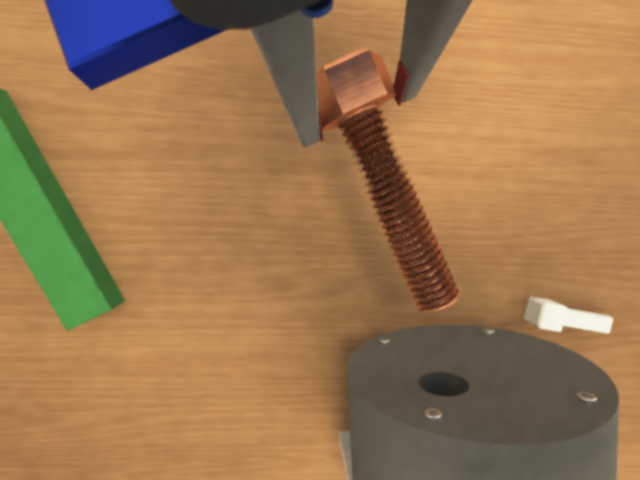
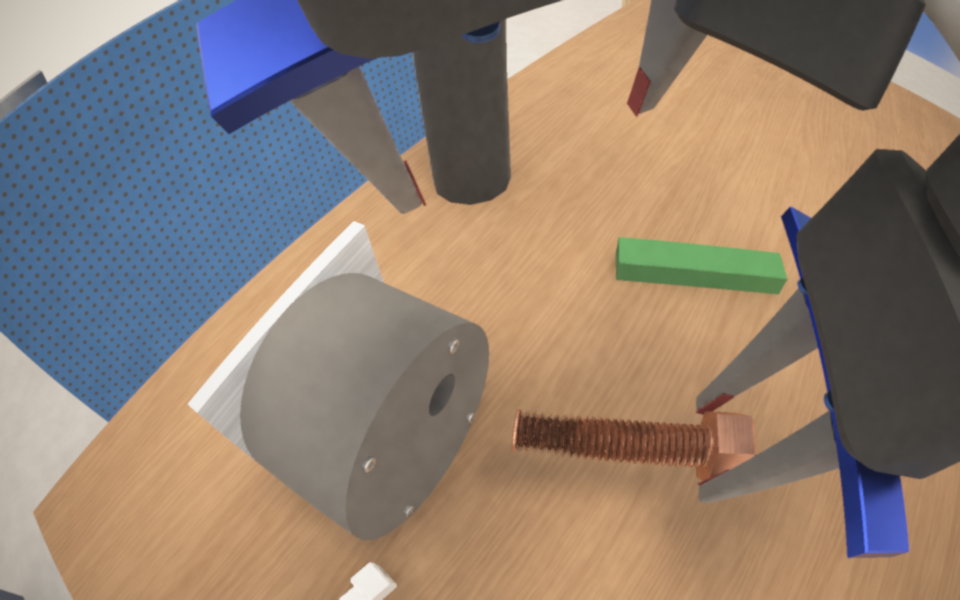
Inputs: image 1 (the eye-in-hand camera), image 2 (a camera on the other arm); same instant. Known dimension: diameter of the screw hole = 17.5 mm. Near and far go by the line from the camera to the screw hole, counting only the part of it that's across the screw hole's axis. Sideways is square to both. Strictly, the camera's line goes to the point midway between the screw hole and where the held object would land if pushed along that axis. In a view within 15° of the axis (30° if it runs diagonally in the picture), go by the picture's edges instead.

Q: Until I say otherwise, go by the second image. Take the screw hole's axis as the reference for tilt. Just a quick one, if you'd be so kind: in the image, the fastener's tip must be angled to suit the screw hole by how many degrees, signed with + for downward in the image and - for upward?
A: -19°
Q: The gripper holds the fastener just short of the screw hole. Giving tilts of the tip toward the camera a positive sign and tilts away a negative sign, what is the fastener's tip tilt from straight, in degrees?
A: +8°
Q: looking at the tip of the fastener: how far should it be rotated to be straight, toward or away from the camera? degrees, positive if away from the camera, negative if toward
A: +8°
